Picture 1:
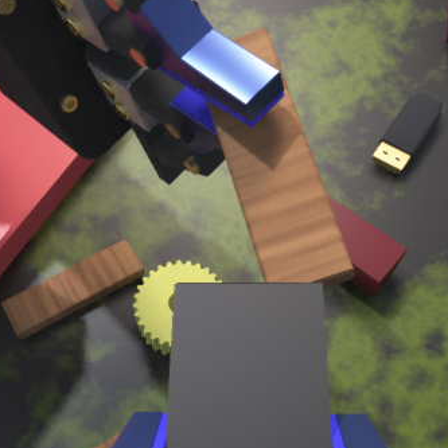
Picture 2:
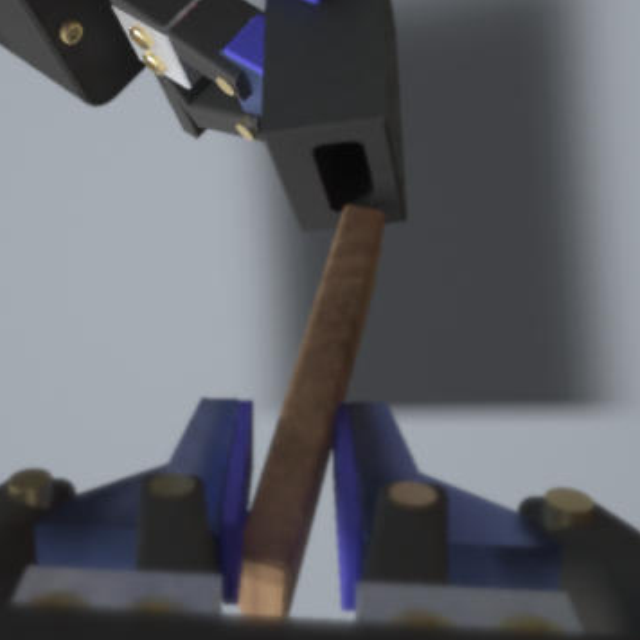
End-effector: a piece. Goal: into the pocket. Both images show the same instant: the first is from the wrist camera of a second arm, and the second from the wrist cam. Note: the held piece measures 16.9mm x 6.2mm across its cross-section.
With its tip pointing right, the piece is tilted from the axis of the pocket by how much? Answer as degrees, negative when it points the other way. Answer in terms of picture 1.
15.9
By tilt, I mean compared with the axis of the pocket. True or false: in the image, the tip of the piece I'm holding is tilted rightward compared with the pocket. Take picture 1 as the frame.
True
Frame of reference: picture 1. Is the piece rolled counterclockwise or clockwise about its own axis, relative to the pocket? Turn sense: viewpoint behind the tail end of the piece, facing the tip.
clockwise
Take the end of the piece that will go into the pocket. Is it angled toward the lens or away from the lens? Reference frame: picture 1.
Away from the lens
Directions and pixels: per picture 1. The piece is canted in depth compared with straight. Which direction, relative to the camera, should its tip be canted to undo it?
Toward the camera
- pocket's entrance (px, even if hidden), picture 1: (244, 304)
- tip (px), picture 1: (313, 288)
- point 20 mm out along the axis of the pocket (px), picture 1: (244, 217)
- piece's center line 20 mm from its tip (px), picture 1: (282, 198)
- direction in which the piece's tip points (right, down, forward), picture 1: [0.27, 0.92, -0.29]
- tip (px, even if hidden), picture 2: (361, 244)
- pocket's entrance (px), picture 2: (346, 178)
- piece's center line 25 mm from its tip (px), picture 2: (325, 370)
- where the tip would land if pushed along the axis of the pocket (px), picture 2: (360, 225)
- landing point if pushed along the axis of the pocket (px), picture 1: (313, 304)
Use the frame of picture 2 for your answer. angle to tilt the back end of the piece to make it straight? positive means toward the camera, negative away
-15.1°
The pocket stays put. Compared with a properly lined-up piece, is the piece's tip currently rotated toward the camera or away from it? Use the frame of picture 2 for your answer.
The tip is rotated 15.1° away from the camera.
